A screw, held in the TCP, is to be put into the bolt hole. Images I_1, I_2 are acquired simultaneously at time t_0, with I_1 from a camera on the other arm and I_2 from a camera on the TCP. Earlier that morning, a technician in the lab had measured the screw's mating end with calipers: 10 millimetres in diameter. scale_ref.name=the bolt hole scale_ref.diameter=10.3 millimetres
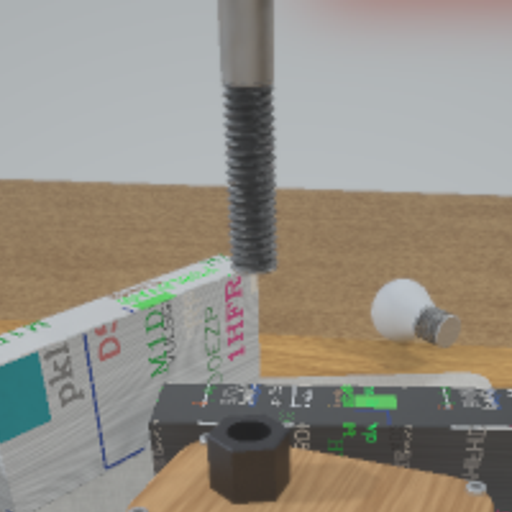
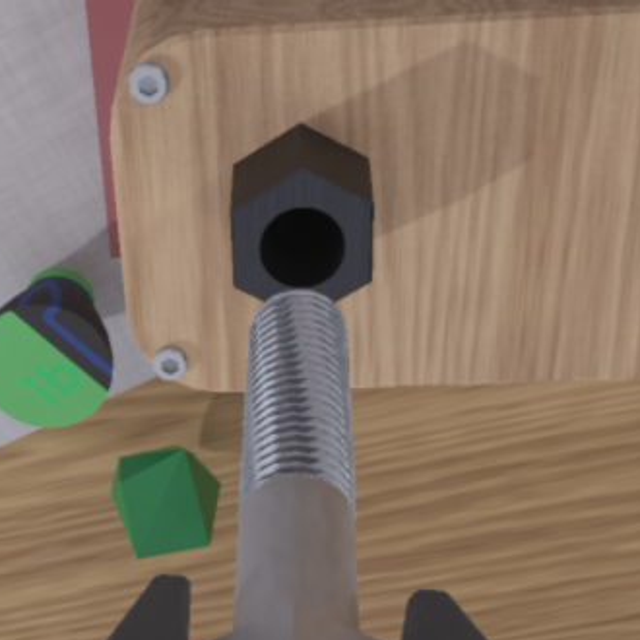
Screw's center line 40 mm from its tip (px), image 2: (296, 573)
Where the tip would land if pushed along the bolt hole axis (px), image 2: (296, 192)
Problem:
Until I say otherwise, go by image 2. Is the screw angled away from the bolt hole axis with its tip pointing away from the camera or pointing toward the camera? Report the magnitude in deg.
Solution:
Away, 0.1°
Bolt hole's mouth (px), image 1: (248, 431)
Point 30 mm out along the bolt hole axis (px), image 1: (244, 297)
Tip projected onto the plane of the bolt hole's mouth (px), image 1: (257, 417)
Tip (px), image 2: (298, 332)
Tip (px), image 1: (254, 268)
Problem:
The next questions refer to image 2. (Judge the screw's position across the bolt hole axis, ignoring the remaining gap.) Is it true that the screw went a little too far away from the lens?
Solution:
No
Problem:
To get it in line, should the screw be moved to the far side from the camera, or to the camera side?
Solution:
To the far side from the camera, 7 mm.
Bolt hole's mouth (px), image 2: (302, 248)
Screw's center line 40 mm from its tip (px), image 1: (246, 33)
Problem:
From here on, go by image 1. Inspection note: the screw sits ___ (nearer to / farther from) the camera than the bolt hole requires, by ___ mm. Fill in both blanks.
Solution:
Farther from, 7 mm
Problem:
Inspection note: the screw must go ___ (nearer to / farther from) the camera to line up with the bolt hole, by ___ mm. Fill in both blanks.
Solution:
Nearer to, 7 mm
